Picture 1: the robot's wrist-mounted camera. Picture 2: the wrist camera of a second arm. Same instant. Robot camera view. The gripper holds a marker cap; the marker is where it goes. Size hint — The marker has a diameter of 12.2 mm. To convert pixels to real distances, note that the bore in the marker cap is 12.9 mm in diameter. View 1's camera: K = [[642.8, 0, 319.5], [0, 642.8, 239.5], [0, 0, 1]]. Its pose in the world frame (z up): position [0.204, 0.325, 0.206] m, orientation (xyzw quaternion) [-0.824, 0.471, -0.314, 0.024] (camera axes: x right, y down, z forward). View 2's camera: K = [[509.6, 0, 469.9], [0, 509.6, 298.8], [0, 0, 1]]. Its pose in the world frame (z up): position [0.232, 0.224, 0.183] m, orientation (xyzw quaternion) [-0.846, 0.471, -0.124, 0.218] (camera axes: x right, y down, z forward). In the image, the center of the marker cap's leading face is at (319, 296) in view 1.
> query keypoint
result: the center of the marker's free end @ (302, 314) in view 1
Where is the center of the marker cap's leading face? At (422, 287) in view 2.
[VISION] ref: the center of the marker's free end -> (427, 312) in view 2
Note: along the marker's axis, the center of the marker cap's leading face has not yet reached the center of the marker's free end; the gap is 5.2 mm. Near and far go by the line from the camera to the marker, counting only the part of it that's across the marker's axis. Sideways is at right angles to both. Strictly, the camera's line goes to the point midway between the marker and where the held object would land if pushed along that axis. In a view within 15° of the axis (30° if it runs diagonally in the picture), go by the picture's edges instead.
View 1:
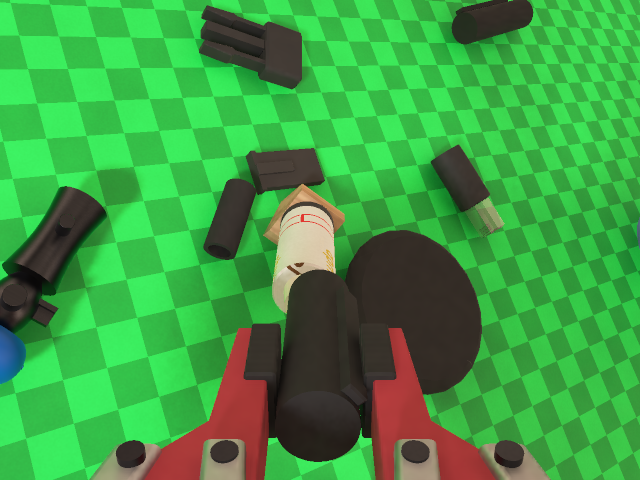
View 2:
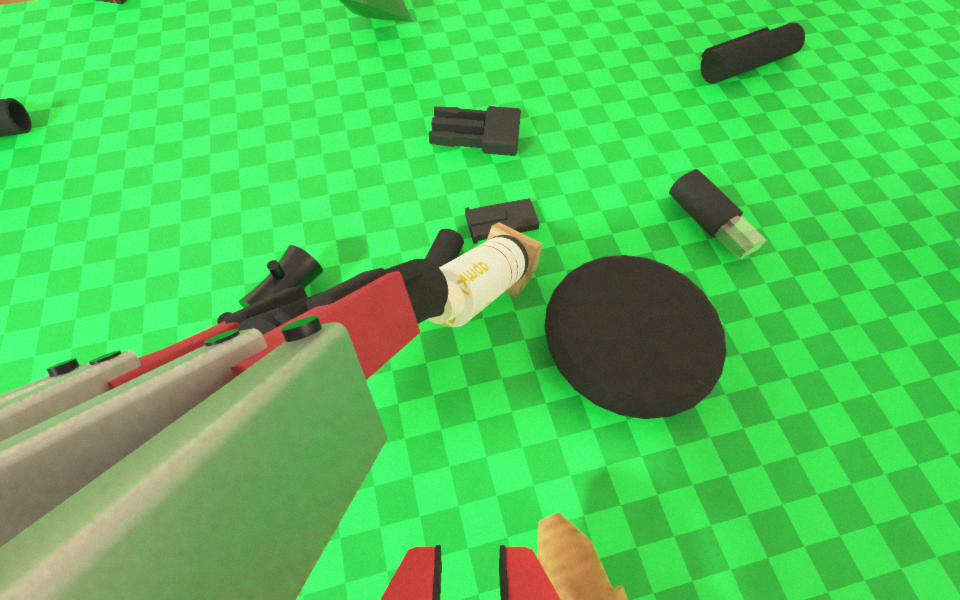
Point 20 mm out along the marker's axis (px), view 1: (300, 355)
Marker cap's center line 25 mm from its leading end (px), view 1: (318, 344)
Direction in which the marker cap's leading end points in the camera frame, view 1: [0.00, -0.37, 0.93]
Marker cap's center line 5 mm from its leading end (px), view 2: (413, 291)
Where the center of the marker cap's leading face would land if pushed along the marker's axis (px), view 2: (432, 281)
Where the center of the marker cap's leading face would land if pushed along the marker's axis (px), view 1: (319, 287)

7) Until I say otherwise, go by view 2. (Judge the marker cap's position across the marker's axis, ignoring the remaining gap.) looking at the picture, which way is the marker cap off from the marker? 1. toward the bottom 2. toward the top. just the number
2

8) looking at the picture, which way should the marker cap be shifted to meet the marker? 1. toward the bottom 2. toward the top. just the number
1

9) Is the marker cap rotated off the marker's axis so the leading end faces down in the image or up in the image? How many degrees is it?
3° down

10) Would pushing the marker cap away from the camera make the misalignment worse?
No

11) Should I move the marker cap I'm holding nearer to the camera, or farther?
I should move it farther.
